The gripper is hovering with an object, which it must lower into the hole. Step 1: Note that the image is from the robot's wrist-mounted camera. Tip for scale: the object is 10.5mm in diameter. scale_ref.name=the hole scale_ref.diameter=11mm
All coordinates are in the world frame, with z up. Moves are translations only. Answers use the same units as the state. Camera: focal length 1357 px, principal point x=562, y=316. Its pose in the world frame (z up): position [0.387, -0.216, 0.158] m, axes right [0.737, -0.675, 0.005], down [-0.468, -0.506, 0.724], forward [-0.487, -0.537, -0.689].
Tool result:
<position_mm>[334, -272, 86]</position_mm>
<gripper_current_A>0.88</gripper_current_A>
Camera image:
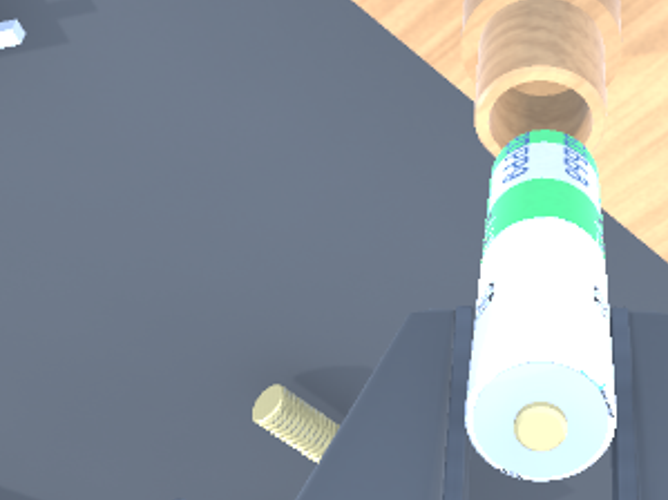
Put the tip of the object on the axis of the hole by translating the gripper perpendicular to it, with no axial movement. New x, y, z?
[332, -274, 86]
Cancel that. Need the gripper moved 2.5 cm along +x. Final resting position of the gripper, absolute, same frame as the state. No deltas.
[359, -272, 86]
